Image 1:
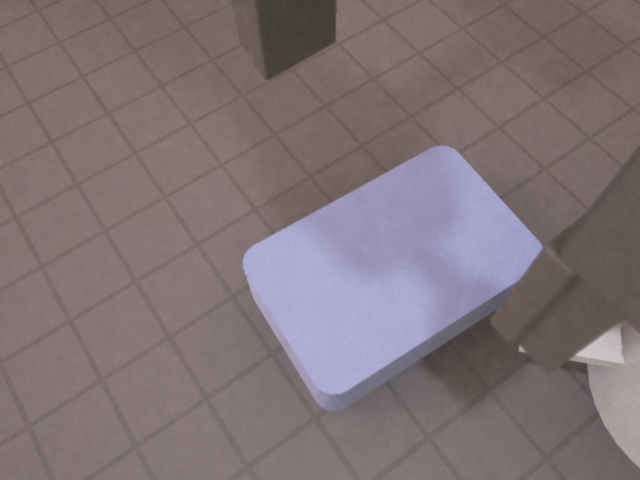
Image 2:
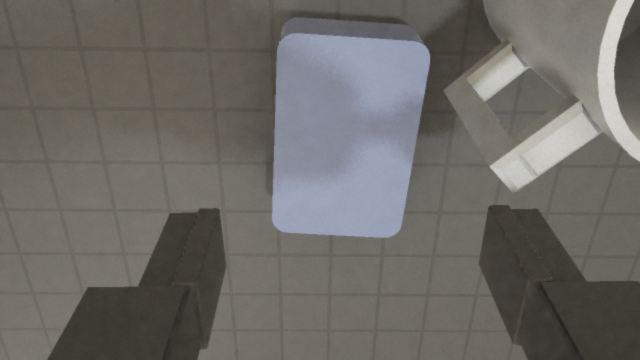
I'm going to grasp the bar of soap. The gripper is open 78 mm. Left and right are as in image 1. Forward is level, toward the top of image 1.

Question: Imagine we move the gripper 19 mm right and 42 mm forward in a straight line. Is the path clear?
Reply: No.
